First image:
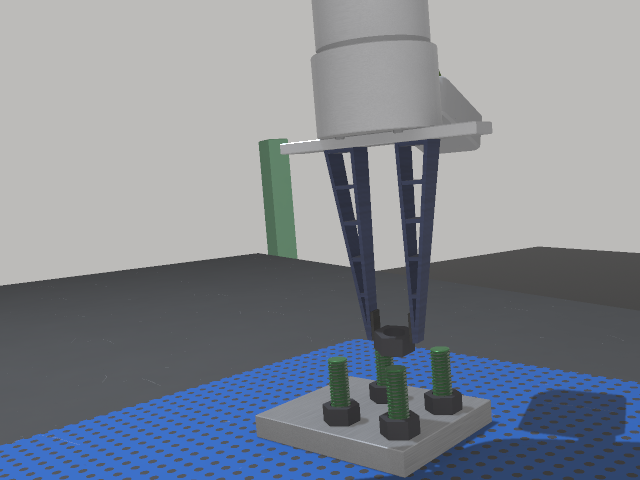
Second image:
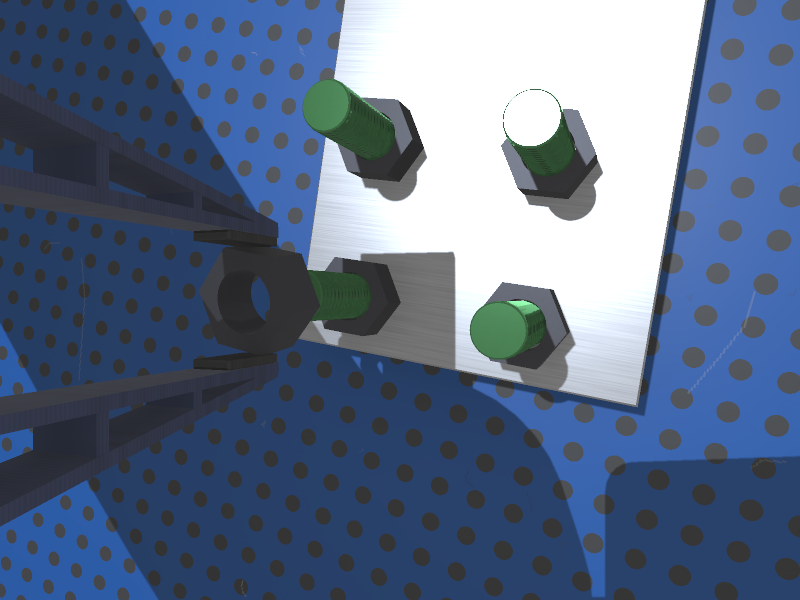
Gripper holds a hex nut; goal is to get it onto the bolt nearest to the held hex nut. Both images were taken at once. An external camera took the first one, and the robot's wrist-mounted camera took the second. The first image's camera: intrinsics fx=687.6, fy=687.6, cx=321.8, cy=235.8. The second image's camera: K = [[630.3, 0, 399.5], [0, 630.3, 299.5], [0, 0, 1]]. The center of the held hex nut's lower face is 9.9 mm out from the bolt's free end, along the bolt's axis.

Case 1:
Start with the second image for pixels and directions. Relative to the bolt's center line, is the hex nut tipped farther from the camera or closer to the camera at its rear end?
farther
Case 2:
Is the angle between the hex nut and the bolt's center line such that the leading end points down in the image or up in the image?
up
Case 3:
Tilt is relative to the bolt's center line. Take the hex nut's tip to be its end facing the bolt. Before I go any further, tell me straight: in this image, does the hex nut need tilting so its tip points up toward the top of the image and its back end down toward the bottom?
No
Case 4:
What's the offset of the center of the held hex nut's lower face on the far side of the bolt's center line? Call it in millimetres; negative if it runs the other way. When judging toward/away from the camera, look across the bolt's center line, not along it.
0
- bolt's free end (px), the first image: [395, 367]
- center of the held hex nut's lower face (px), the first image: [394, 349]
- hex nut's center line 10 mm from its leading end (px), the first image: [394, 332]
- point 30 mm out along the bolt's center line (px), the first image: [391, 313]
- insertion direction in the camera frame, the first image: [0.08, 0.99, 0.08]
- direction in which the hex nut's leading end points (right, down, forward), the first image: [0.02, 0.97, 0.24]
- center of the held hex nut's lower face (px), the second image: [275, 295]
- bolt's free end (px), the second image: [298, 295]
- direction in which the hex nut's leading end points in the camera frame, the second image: [0.43, -0.13, 0.89]
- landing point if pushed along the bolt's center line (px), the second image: [299, 295]
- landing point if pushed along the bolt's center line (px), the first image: [395, 367]
